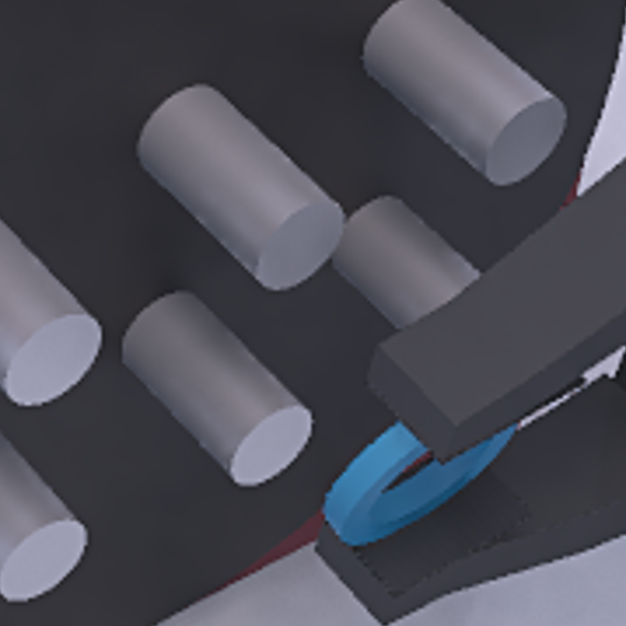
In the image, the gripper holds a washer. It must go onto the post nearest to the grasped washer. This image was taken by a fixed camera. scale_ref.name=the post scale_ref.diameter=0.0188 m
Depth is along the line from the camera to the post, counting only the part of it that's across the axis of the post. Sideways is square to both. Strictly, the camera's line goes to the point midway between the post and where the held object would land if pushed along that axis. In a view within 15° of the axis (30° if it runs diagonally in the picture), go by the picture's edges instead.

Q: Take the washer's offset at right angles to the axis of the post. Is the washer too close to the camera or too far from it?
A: Too far
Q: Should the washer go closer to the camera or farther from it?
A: Closer
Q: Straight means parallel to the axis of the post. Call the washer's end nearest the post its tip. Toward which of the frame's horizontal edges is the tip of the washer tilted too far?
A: Toward the top edge
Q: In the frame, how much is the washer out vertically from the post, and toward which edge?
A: 11.6 mm, toward the bottom edge
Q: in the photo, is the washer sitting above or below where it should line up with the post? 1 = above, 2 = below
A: 2
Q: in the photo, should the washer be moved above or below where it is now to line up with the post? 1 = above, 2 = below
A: 1
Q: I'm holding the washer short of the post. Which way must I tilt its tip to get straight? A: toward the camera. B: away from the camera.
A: B
